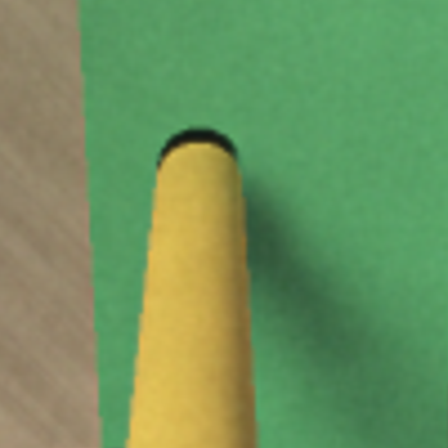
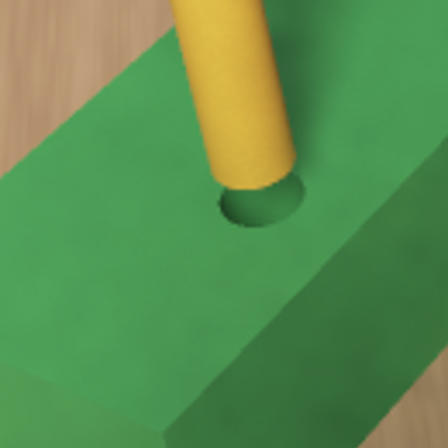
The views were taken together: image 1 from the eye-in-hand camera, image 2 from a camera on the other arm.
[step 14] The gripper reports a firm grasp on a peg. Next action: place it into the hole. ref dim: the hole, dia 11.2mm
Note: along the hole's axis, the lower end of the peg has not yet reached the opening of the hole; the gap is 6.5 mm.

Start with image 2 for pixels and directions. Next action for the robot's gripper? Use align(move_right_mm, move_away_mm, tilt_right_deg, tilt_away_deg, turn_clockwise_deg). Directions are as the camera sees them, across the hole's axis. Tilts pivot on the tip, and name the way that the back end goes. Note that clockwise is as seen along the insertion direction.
align(0.1, 0.0, 0, 0, 0)
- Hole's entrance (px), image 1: (199, 167)
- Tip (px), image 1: (199, 183)
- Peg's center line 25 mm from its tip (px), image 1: (197, 261)
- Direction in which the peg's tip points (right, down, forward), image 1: [0.02, -0.31, 0.95]
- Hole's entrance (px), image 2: (262, 197)
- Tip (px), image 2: (253, 160)
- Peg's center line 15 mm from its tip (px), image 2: (232, 71)
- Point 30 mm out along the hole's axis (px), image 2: (220, 18)
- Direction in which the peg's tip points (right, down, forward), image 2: [0.06, 0.78, 0.62]
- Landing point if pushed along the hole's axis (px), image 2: (261, 197)
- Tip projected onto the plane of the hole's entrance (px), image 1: (199, 166)
